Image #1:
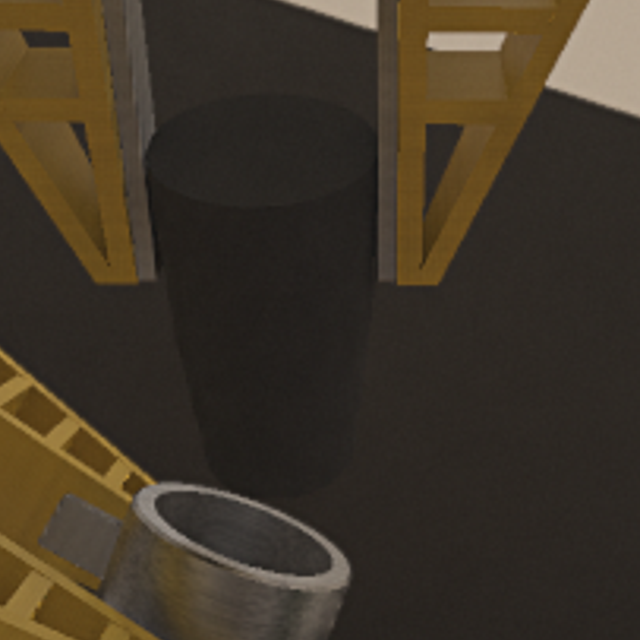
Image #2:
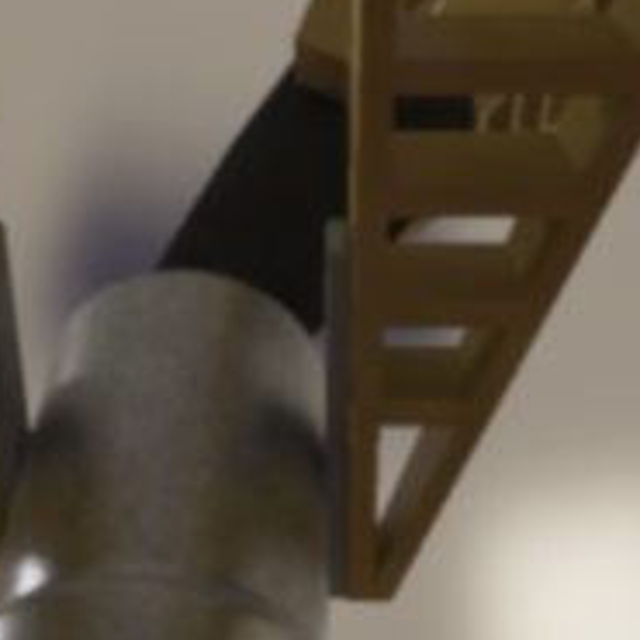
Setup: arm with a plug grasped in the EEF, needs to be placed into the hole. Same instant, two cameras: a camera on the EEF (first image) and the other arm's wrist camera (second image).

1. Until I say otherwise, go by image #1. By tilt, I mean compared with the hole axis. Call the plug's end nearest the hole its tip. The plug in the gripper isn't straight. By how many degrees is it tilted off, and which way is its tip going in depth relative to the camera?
32.8°, tip away from the camera
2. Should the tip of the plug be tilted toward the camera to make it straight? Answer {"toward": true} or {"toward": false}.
{"toward": true}
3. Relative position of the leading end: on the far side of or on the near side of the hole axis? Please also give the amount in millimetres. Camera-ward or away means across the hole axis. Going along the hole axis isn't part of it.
1.8 mm to the near side
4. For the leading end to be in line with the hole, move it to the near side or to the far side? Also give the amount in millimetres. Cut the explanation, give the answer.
1.8 mm to the far side
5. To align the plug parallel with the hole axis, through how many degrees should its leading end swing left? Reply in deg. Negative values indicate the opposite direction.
17.9
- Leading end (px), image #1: [280, 445]
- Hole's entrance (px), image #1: [244, 531]
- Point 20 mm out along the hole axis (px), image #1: [312, 354]
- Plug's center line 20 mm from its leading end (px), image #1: [271, 288]
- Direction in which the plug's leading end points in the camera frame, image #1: [-0.01, 0.84, 0.54]
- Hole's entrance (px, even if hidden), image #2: [187, 388]
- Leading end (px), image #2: [213, 328]
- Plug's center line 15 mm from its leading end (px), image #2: [293, 221]
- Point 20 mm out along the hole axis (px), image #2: [201, 274]
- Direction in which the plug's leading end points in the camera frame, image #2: [-0.50, 0.77, -0.40]
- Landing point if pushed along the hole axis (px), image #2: [207, 390]
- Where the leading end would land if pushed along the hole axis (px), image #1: [245, 537]
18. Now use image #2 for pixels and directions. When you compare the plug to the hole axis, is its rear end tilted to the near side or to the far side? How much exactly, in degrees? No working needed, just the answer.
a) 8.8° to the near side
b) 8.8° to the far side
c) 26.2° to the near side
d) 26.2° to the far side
c
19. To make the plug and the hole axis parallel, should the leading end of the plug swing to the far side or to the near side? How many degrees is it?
26.2° to the near side
